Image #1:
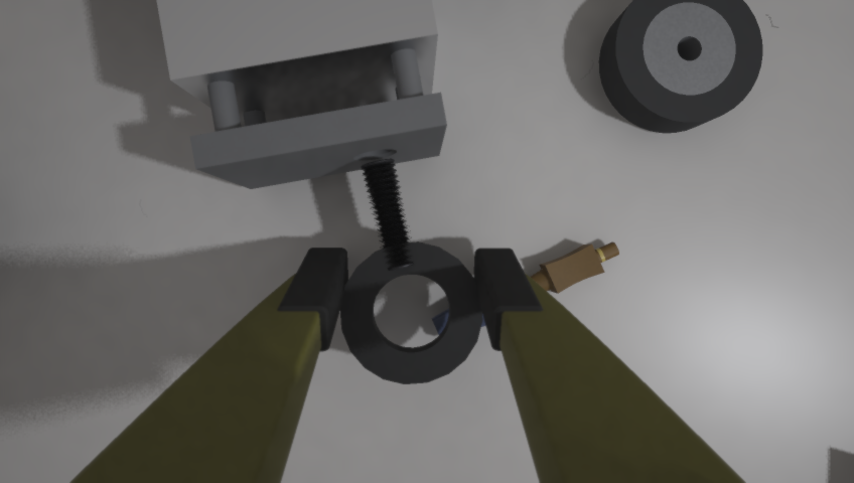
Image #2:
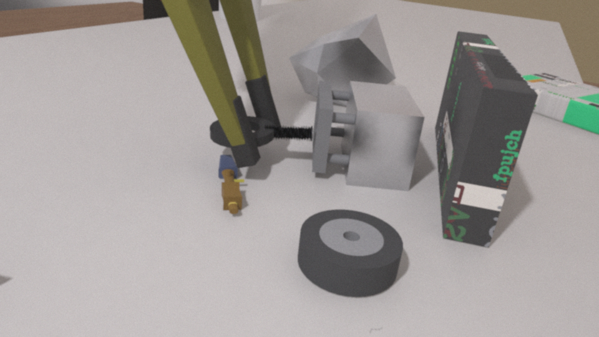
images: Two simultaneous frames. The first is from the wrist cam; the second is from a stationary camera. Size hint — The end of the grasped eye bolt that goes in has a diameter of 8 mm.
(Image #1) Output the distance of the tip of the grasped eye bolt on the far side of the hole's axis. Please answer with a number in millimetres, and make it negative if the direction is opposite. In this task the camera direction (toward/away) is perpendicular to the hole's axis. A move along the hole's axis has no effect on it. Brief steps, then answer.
Image #1: tip at (377, 162), hole at (375, 155)
Image #2: tip at (312, 133), hole at (315, 131)
Let g be the gap along the axis, d the offset away from image #1's camera, and s the offset to the right in image #1
s ≈ 0.2 mm
In image #1 it looks 1.7 mm out along the axis: 0.98 g + 0.19 d = 1.7
In image #2 it looks 1.5 mm across the axis (down is positive): 0.92 d + 0.4 s = 1.5
Solving: g = 1.4 mm, d = 1.5 mm
So: +1.5
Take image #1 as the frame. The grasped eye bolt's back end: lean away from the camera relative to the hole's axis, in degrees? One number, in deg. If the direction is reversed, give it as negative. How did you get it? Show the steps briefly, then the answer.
Tip at (377, 162)
50 mm back along its center line: (427, 378)
If it were straight, that would be at (417, 384)
The difference has a component of 2.9 px farther from the camera
At about 1.13 px/mm, that's 2.9 / 1.13 = 2.6 mm
Its back end leans asin(2.6 / 50) = 3° that way, so its tip points closer to the camera
So: +3
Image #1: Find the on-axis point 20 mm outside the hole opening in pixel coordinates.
(391, 244)
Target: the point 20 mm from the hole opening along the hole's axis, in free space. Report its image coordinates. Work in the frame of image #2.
(275, 127)
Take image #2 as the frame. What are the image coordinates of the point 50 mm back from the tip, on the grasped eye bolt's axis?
(210, 130)
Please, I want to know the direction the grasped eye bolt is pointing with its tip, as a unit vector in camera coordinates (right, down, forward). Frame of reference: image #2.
[1.00, 0.03, 0.03]
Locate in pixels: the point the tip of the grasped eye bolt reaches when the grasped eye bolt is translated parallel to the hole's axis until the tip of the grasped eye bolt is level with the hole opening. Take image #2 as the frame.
(315, 134)
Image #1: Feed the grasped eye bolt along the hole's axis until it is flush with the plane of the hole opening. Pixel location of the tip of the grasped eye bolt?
(376, 156)
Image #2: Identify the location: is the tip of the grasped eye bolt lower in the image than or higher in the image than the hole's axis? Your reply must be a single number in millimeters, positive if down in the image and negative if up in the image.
+1.5
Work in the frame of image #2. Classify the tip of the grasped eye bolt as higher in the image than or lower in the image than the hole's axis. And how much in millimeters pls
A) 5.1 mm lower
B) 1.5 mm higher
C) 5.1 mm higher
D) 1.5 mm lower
D
